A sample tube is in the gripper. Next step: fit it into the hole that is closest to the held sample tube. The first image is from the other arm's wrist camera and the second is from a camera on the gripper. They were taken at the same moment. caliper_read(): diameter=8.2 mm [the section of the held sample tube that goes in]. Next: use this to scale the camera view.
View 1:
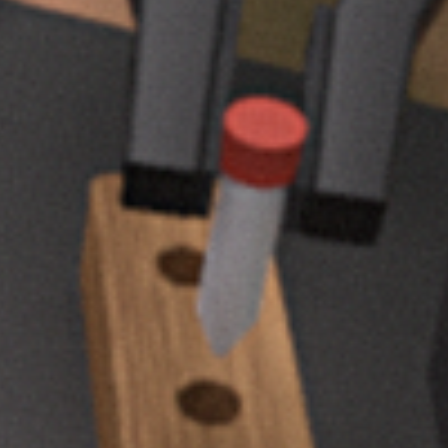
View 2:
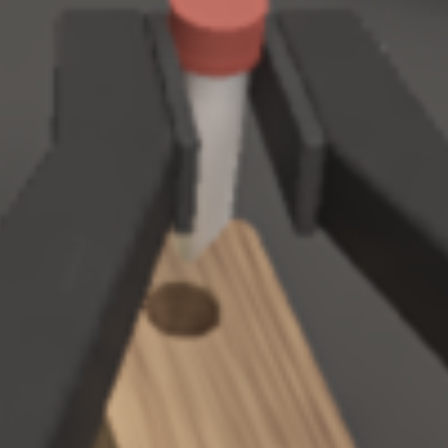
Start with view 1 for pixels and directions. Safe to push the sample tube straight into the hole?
Yes. It's lined up and straight, so slide it straight in.
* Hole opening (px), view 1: (209, 401)
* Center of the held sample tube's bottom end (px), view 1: (219, 352)
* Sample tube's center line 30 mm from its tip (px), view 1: (255, 175)
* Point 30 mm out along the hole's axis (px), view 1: (243, 231)
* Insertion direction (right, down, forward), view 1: [-0.08, 0.72, 0.69]
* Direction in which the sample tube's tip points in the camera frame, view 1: [-0.09, 0.72, 0.69]
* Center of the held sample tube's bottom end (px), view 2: (188, 255)
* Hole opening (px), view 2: (182, 308)
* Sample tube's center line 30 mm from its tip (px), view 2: (211, 59)
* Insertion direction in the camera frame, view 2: [0.00, 0.77, 0.64]
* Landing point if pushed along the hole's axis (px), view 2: (182, 308)
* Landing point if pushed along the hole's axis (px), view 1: (209, 401)

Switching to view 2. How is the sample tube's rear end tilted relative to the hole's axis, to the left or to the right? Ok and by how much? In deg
0 deg
